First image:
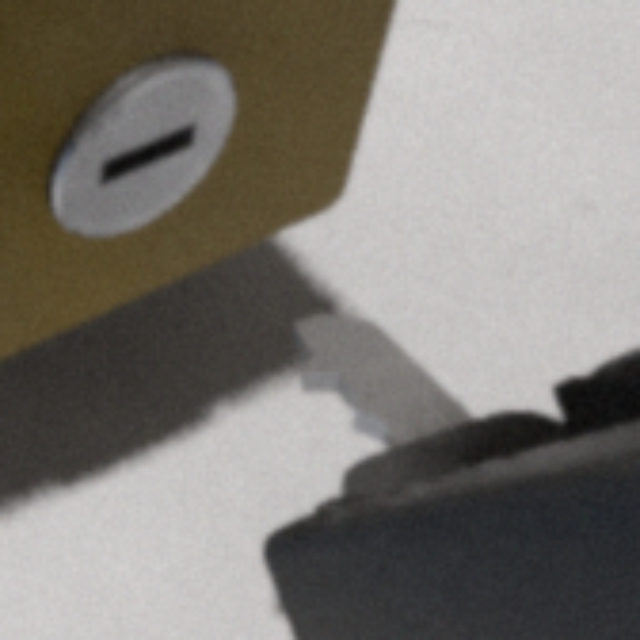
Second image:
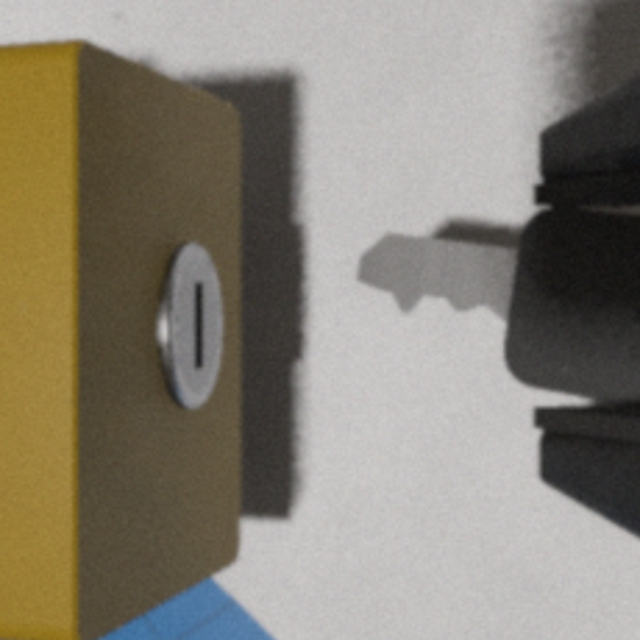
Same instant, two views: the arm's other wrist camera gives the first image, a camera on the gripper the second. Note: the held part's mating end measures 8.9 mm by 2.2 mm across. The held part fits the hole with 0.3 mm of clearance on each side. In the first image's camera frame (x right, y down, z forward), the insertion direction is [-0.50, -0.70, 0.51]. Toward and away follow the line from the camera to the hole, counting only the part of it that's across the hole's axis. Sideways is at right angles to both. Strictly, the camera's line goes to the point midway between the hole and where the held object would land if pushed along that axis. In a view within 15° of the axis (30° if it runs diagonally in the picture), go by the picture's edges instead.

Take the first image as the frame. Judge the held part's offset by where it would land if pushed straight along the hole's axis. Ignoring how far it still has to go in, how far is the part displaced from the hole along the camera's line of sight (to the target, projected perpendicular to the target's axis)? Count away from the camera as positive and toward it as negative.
+11.5 mm
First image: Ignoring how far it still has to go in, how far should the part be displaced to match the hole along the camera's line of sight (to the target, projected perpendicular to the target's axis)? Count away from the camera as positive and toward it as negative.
-11.5 mm
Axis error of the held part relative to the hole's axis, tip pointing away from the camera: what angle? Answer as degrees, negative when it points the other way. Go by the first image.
17.4
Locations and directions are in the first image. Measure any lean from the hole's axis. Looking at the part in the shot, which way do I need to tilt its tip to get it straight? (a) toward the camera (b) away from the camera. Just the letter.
a
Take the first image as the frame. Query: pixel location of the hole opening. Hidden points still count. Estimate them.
(147, 153)
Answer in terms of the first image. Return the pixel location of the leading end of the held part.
(308, 328)
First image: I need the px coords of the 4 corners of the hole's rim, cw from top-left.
(102, 161), (197, 121), (192, 146), (98, 186)
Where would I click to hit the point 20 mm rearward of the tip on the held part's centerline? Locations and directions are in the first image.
(440, 461)
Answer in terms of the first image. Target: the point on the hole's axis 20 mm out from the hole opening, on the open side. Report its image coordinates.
(292, 309)
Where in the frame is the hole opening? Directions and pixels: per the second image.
(198, 326)
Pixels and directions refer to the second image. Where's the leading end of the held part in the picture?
(362, 268)
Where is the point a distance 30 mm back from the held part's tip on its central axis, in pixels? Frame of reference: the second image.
(625, 309)
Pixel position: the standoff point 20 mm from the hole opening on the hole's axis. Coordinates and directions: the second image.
(376, 326)
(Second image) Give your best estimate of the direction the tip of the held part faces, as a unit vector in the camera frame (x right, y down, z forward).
[-0.80, -0.15, 0.58]
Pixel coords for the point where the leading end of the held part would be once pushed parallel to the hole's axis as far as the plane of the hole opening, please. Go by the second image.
(223, 270)
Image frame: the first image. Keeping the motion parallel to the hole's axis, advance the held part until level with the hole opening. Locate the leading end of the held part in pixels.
(194, 206)
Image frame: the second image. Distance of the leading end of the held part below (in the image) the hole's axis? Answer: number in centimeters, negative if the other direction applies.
-0.64
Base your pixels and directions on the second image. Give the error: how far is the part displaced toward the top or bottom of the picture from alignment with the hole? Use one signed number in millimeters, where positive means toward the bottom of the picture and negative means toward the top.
-6.4 mm
